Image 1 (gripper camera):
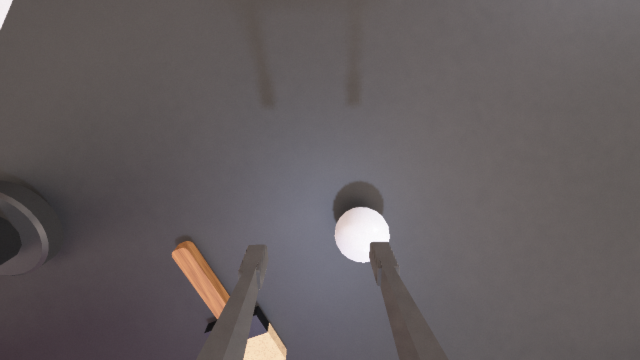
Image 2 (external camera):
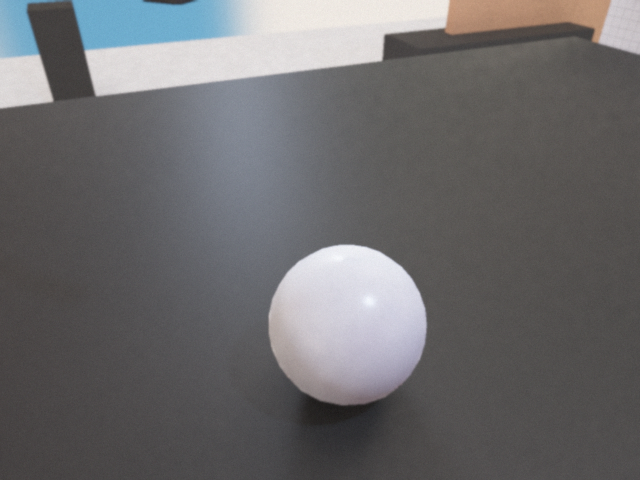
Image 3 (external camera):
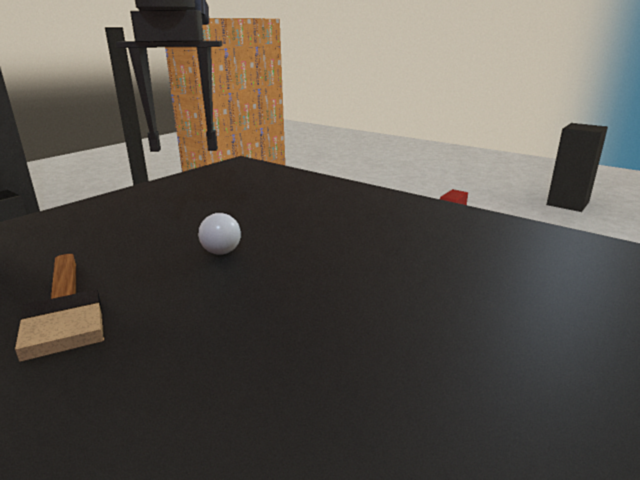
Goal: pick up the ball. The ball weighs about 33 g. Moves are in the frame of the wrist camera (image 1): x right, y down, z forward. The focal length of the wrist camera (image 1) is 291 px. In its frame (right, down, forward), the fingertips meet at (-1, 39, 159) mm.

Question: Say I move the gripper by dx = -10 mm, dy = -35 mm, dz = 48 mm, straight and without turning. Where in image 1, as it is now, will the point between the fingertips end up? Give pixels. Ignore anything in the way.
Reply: (305, 185)

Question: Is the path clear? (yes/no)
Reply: yes

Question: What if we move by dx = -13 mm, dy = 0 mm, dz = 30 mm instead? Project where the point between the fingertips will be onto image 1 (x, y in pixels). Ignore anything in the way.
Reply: (298, 240)

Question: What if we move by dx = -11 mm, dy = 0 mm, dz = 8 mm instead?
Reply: (299, 248)

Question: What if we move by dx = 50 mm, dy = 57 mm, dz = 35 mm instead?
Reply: (393, 324)
